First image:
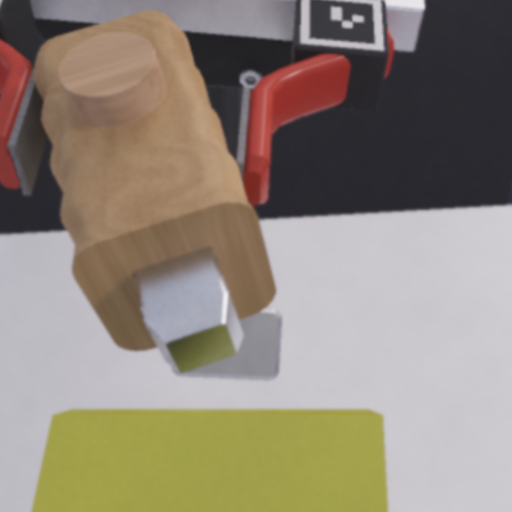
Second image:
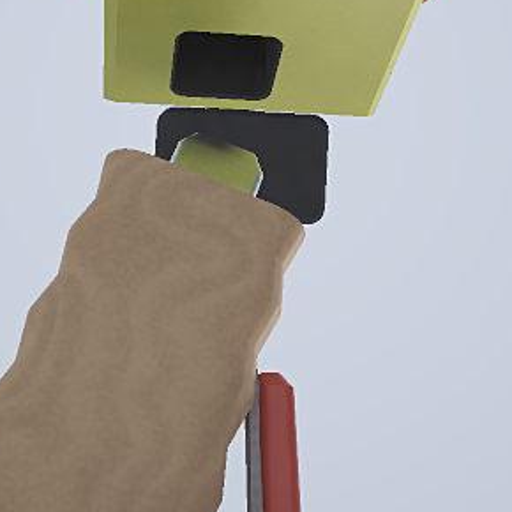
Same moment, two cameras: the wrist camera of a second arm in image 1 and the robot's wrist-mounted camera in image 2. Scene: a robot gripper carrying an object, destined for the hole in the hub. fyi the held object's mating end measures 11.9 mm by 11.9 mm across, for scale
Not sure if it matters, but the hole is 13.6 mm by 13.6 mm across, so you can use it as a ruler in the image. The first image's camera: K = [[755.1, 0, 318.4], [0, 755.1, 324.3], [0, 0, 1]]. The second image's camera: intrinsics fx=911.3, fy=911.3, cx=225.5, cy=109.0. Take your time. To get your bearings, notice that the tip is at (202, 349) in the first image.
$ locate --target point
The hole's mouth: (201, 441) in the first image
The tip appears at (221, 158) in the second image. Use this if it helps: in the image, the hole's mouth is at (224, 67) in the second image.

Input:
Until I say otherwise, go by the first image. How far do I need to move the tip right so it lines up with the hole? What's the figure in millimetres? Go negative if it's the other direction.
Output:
+1

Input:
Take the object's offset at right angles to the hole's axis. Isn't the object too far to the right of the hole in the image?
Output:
No

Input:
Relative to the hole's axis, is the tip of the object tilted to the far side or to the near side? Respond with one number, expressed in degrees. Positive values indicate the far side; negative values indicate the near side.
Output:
-4

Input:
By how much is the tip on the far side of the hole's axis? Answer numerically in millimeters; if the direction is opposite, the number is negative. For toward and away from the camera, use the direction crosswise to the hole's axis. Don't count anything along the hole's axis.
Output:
-7

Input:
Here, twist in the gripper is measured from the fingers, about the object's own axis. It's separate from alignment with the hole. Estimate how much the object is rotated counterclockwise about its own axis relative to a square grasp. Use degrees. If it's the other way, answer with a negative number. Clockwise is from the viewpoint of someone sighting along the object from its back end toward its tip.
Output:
-12

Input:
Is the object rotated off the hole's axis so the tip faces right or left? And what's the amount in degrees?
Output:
18° right

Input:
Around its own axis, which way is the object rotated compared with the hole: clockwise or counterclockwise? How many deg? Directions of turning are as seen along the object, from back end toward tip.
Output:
6° clockwise
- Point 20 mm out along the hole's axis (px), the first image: (212, 320)
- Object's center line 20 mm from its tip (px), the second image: (170, 282)
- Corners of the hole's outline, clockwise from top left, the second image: (179, 32), (281, 39), (266, 99), (172, 93)
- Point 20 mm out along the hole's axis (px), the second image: (226, 192)
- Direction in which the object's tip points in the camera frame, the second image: [0.31, -0.74, 0.60]
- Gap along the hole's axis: 11 mm
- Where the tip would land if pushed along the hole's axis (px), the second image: (220, 96)
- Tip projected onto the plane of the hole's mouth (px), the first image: (195, 419)
